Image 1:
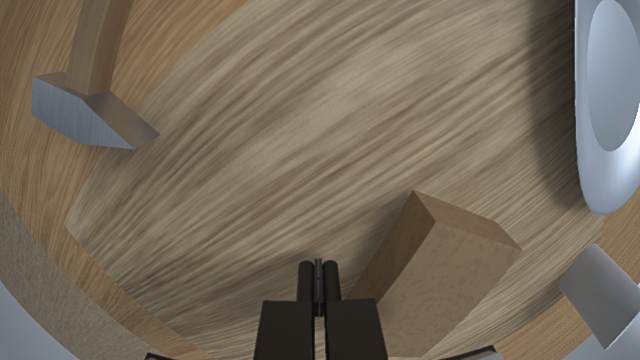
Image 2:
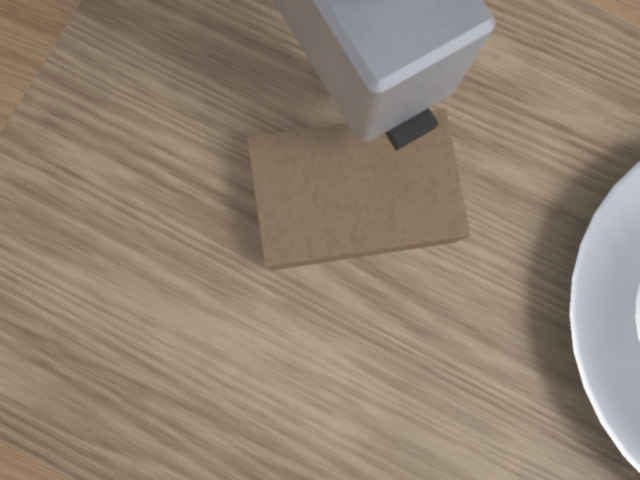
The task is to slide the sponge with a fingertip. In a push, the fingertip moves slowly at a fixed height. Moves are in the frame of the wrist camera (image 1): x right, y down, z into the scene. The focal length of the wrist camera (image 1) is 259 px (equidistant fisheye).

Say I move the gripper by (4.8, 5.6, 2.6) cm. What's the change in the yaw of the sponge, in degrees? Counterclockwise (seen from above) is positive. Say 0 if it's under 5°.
39

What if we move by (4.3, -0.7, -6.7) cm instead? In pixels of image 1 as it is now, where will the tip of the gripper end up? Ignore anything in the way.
(489, 313)
